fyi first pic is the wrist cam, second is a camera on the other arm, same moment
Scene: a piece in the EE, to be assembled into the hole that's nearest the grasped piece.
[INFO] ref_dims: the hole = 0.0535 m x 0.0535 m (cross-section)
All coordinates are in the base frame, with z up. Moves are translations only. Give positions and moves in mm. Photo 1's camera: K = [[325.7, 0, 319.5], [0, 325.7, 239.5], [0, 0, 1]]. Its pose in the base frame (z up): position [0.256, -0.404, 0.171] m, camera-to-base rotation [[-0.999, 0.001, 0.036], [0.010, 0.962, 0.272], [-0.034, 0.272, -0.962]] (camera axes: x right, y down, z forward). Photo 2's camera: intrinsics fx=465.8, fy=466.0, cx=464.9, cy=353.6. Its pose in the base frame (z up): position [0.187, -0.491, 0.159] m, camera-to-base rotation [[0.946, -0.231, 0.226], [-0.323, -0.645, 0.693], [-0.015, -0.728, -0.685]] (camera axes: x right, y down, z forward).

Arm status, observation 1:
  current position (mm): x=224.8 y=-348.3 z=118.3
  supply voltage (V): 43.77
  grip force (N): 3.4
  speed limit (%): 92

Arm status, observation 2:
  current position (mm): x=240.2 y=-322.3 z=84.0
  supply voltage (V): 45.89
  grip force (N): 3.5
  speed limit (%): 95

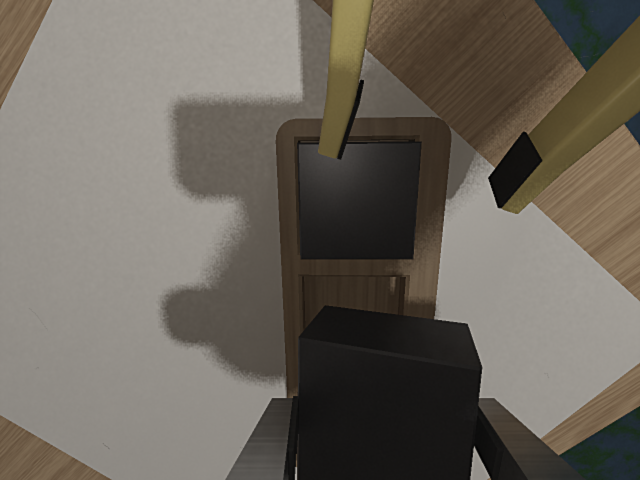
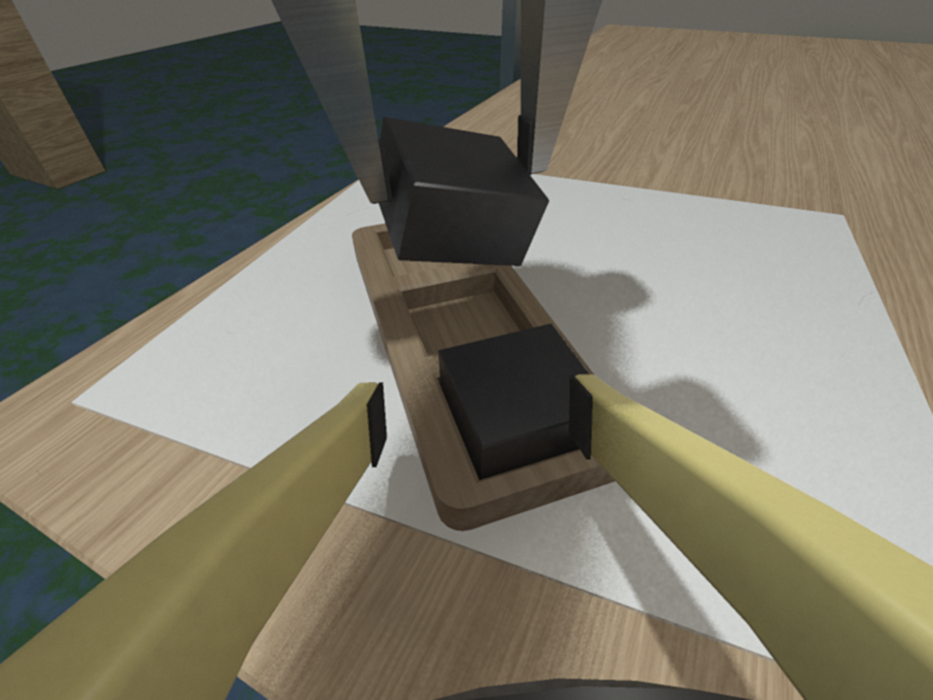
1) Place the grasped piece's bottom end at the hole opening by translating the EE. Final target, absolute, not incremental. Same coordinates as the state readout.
x=250.5 y=-315.7 z=34.9
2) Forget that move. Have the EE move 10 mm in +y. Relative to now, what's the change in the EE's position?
x=0.0 y=10.0 z=0.0
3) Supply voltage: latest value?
45.89 V
